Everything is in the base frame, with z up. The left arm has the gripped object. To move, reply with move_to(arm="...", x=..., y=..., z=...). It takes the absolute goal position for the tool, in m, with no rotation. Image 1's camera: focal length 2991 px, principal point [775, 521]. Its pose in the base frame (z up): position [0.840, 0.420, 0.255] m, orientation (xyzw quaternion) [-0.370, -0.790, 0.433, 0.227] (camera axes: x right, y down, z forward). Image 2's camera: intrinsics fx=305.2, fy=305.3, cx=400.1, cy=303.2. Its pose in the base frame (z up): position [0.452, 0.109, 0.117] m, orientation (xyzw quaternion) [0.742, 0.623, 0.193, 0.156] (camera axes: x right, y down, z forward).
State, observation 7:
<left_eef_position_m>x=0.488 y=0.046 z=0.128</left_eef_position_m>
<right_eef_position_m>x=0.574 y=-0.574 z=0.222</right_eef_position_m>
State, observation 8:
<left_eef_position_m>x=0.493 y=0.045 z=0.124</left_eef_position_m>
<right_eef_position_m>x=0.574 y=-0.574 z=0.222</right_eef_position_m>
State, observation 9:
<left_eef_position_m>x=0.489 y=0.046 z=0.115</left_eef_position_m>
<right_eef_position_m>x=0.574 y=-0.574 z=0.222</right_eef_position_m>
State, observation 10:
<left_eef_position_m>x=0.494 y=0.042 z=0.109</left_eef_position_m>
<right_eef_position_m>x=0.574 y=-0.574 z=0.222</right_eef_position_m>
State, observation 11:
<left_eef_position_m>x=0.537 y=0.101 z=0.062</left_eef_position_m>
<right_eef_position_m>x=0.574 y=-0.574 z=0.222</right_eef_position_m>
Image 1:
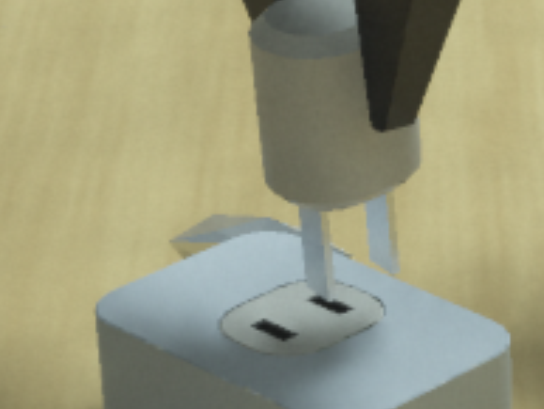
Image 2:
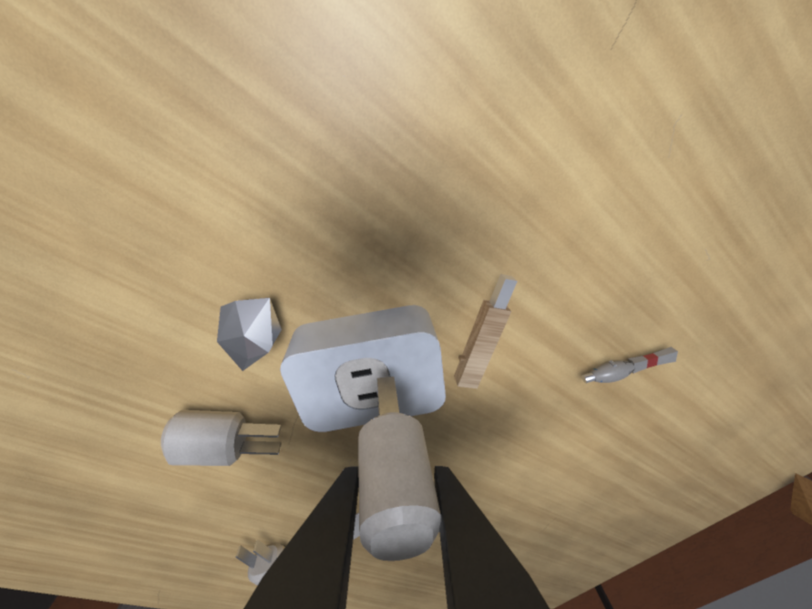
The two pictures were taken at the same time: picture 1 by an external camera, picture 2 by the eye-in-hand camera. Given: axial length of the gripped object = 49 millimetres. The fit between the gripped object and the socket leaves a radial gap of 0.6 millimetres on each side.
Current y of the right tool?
-0.574
